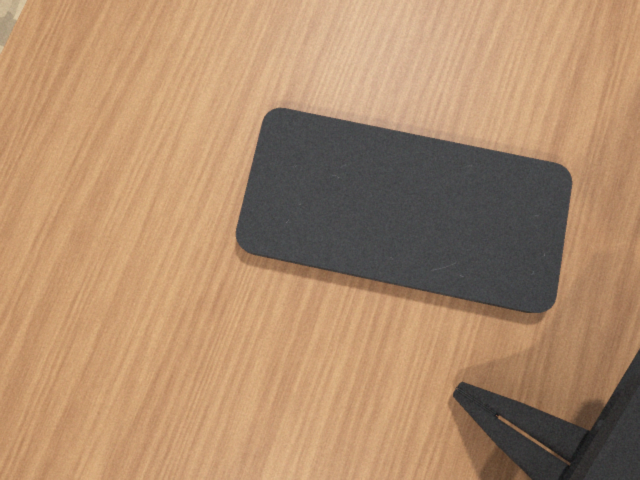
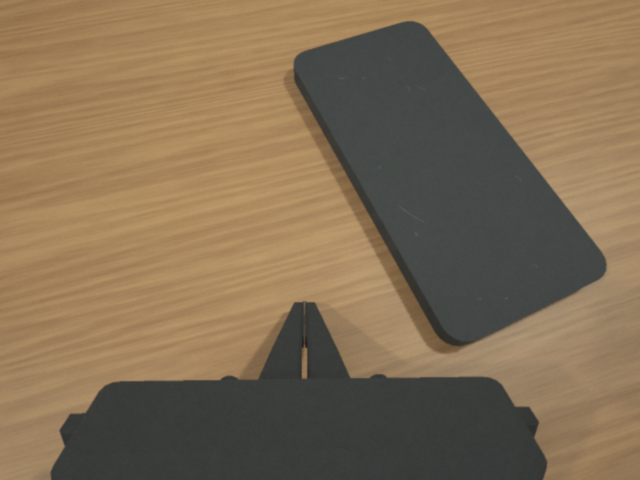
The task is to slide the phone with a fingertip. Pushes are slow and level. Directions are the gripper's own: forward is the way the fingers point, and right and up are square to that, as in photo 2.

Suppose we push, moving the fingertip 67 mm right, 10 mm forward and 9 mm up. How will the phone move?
It slides, and turns counterclockwise by about 15° (seen from above).
